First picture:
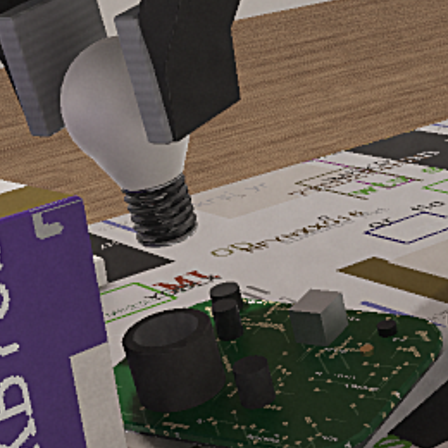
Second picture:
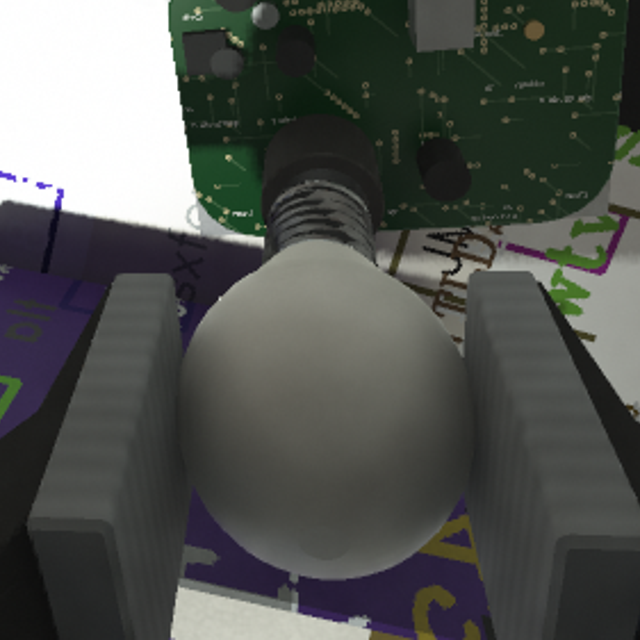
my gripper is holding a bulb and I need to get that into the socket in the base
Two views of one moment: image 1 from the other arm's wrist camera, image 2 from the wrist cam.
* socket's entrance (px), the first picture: (165, 329)
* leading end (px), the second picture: (318, 223)
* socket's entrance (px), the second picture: (322, 208)
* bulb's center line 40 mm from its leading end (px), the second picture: (323, 493)
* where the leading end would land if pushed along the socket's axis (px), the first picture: (188, 308)
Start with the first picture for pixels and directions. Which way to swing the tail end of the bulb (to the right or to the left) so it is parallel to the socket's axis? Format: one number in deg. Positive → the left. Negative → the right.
-1
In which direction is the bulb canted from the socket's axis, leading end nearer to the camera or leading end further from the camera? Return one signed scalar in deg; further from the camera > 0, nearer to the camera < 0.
0
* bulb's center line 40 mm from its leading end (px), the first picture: (115, 59)
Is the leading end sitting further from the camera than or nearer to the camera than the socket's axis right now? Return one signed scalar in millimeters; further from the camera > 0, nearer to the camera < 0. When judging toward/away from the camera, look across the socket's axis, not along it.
7
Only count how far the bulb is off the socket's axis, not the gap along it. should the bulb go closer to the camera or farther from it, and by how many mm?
closer to the camera, 7 mm
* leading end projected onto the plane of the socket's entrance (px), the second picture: (316, 157)
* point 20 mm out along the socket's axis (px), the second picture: (326, 286)
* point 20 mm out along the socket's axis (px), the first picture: (142, 247)
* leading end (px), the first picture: (168, 234)
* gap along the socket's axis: 19 mm
